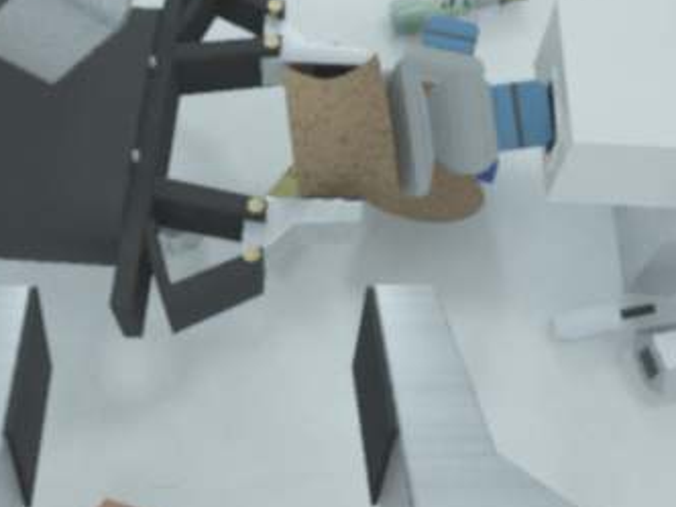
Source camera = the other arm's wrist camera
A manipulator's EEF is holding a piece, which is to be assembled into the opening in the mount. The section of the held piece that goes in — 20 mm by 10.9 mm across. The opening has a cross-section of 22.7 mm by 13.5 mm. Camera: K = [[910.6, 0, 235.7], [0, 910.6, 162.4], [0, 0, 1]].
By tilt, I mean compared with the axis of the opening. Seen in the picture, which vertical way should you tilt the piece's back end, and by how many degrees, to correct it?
Up, 10°
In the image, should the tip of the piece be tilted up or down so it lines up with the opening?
down
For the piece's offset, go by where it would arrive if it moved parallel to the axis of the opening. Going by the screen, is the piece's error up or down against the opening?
The error is up on the screen.
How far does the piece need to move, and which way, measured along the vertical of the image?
2.0 mm toward the bottom
